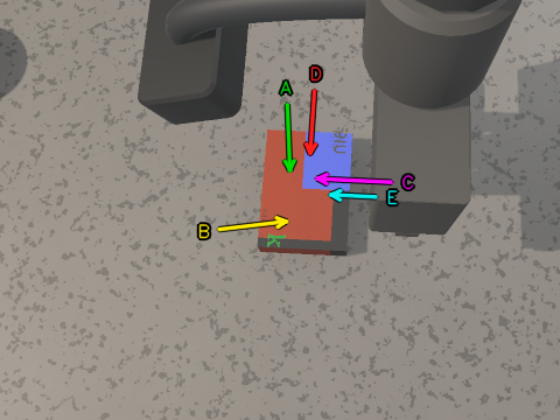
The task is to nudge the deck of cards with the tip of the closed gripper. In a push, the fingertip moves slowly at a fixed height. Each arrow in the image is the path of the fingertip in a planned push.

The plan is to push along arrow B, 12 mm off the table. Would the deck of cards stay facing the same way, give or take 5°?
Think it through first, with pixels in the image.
The push goes from [219, 229] to [286, 221].
In the image, it goes mostly right.
The center of mass is at [306, 192].
The push's line passes below the center of mass.
Pushing right, below the center of mass, turns it counterclockwise.
Answer: No
